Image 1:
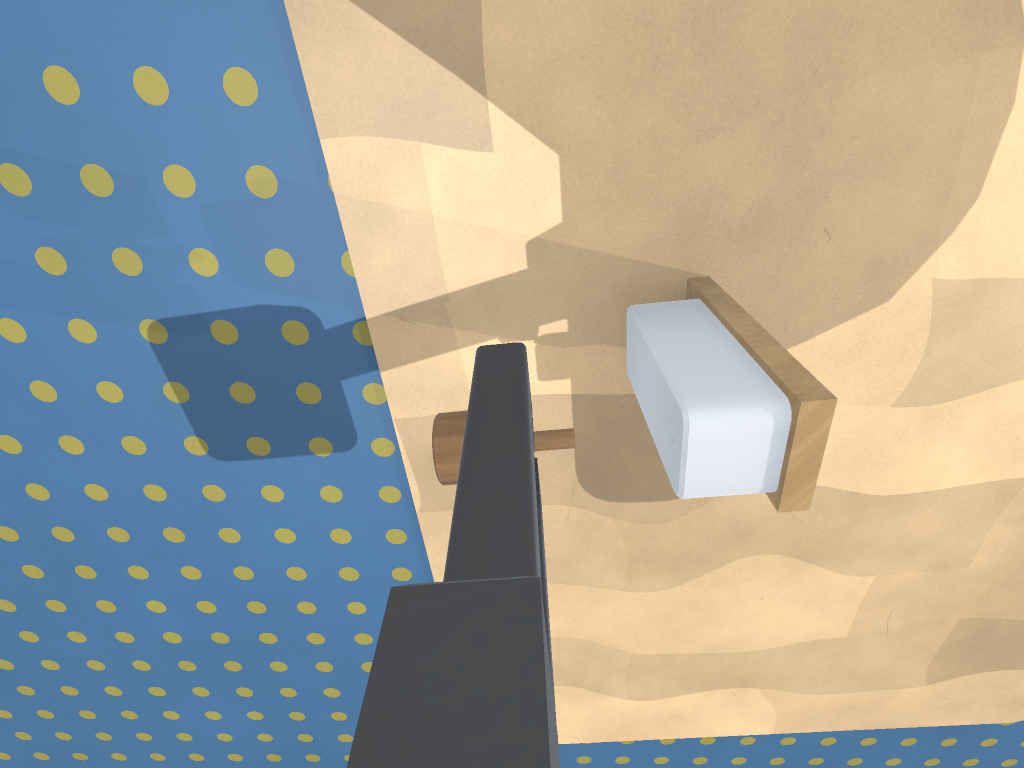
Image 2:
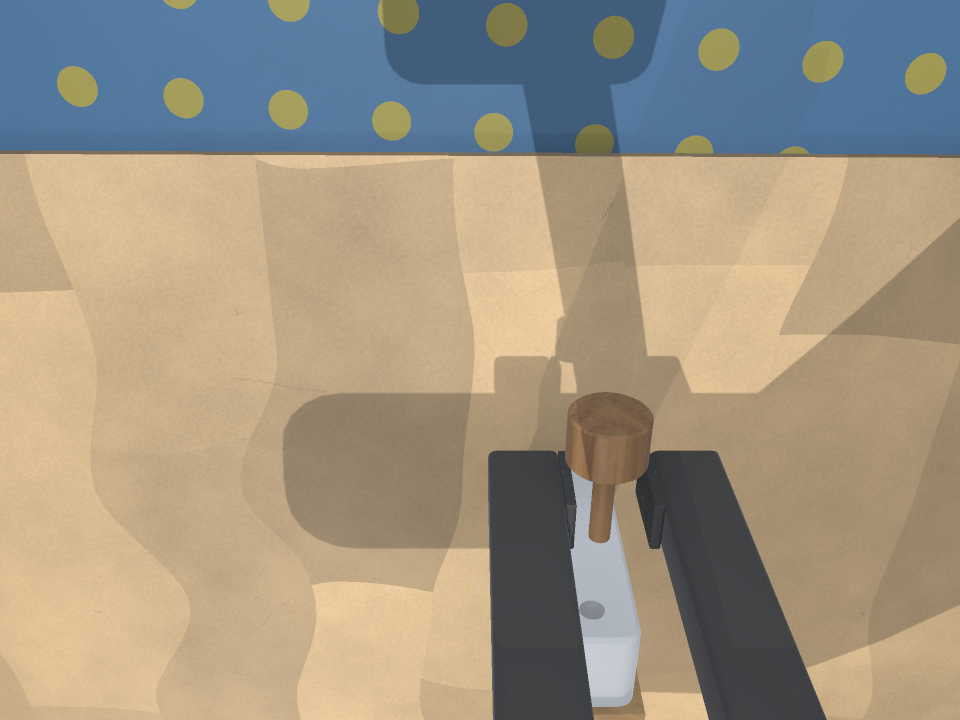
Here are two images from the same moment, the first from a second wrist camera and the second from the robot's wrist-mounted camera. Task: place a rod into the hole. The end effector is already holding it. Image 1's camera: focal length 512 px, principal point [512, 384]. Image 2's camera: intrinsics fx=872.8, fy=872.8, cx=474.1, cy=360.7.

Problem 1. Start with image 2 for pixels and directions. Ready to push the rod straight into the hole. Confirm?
Yes. It's lined up and straight, so slide it straight in.
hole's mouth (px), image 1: [671, 429]
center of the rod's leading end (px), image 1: [574, 438]
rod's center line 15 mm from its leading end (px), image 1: [505, 443]
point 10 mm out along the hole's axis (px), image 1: [623, 433]
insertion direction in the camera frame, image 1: [0.99, -0.09, -0.05]
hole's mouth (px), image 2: [591, 609]
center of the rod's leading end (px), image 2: [599, 535]
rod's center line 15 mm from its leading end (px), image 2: [604, 475]
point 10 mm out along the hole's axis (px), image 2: [595, 574]
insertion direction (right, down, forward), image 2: [0.00, 0.87, 0.50]
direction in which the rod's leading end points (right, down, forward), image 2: [0.00, 0.87, 0.50]
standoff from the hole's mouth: 20.6 mm
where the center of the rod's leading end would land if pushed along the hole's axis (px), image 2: [592, 610]
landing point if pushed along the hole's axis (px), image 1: [671, 430]
